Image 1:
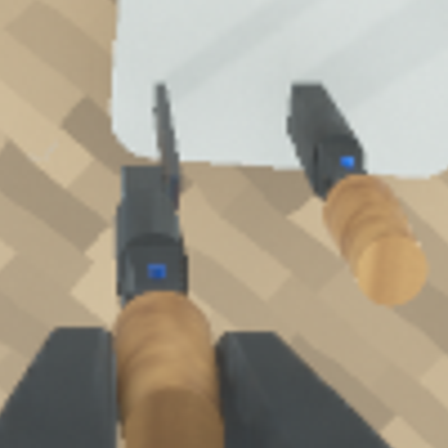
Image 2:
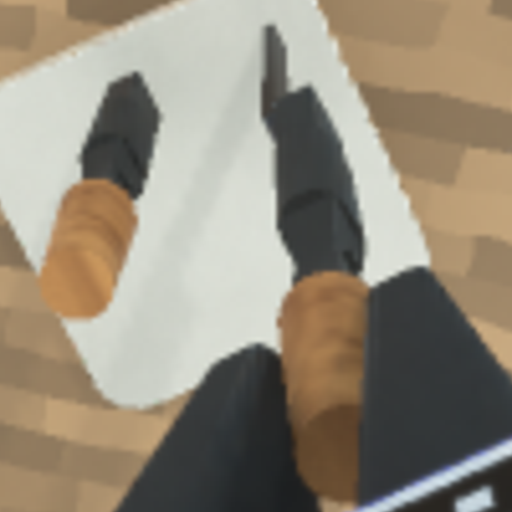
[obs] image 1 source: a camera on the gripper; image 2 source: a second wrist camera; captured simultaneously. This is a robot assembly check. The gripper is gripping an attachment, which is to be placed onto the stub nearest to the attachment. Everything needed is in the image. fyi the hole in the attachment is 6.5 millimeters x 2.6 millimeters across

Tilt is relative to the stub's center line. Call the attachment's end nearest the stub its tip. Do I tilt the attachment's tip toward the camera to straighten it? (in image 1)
Yes.
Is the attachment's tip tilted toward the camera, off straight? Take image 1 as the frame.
No.
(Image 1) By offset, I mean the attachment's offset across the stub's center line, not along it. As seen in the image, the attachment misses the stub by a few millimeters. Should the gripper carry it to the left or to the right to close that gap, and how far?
To the right, 5 mm
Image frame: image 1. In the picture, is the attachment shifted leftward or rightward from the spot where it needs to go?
It's shifted leftward.
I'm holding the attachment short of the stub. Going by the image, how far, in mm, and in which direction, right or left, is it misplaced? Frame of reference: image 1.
5 mm, left
